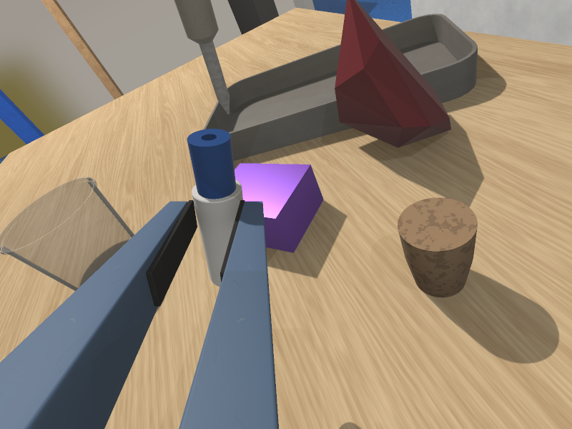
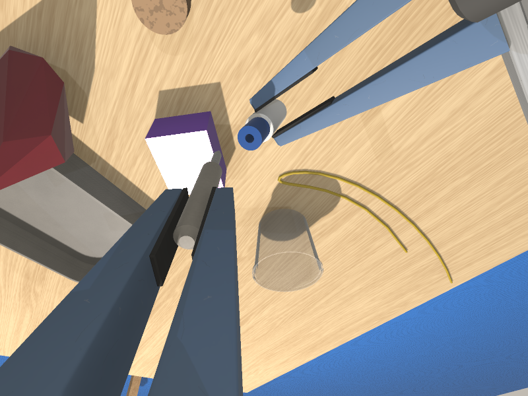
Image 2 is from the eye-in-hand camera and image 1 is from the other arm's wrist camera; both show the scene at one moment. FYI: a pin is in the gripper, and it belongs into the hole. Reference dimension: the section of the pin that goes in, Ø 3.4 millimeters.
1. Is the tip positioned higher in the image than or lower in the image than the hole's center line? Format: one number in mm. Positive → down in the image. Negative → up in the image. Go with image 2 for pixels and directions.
6.6
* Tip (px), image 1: x=228, y=114
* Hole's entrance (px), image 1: x=208, y=137
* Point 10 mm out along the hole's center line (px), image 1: x=202, y=95
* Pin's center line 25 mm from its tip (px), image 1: x=197, y=15
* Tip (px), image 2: x=218, y=151
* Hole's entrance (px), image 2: x=249, y=138
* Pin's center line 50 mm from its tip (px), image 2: x=197, y=211
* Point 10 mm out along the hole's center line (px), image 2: x=242, y=146
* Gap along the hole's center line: 0.2 mm
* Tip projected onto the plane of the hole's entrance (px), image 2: x=219, y=150
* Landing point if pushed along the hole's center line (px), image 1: x=228, y=114
